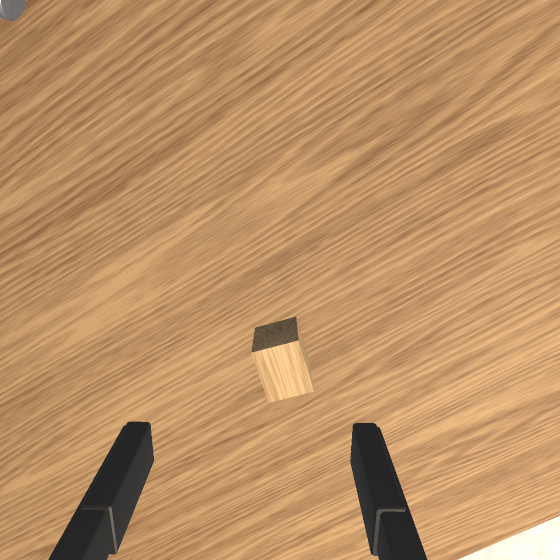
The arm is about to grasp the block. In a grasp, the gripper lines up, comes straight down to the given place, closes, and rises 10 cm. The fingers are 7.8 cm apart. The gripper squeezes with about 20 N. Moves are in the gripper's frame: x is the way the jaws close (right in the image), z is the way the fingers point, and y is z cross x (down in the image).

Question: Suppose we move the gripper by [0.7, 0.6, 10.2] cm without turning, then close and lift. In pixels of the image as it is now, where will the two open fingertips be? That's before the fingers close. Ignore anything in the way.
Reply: [211, 341] and [334, 342]

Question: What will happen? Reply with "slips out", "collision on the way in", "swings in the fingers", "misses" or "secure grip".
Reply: secure grip

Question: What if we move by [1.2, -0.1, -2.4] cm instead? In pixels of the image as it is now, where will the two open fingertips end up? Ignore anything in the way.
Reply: [167, 485] and [397, 487]

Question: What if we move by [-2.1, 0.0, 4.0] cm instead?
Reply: [133, 386] and [294, 387]
